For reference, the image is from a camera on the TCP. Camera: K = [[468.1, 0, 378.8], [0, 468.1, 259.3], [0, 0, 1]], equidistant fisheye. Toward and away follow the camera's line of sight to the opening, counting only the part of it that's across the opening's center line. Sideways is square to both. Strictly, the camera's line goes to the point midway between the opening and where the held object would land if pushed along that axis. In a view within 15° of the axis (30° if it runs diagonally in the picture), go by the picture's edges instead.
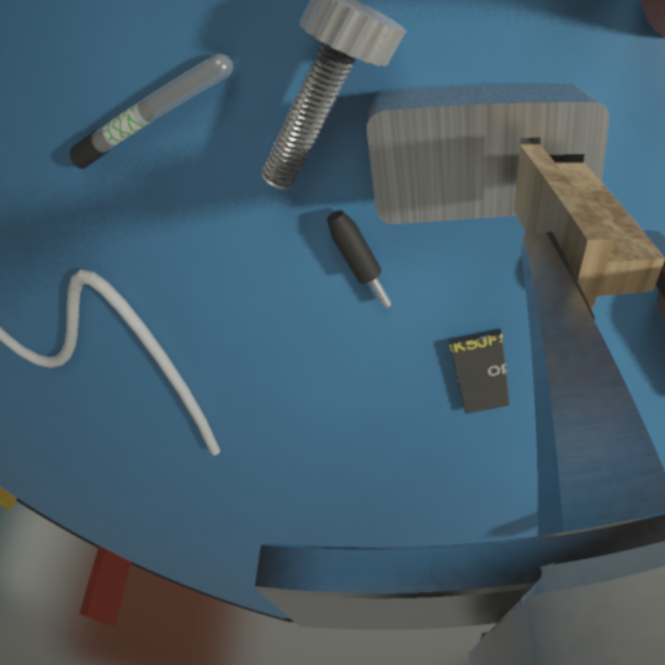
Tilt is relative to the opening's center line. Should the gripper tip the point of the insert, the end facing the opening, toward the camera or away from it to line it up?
Away from it
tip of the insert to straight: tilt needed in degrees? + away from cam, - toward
+2°
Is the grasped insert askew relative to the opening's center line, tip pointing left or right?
Left
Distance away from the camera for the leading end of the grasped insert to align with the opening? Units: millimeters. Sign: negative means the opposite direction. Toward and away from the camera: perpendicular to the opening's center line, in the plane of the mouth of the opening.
3.2
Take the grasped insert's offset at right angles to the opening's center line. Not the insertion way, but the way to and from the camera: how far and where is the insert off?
3.2 mm too close to the camera
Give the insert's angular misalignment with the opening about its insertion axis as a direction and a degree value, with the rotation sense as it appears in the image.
clockwise 3 deg
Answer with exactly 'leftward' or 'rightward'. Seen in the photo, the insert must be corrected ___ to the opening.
rightward
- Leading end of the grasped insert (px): x=550, y=177
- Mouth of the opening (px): x=551, y=168
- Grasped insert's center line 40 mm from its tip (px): x=605, y=255
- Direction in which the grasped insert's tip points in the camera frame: [-0.03, -0.59, 0.80]
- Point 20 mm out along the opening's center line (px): x=572, y=198
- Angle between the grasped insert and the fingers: 3°
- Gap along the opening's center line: 8.9 mm
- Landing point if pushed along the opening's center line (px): x=542, y=165
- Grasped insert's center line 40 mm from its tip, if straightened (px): x=599, y=254
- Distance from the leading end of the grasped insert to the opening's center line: 3.8 mm
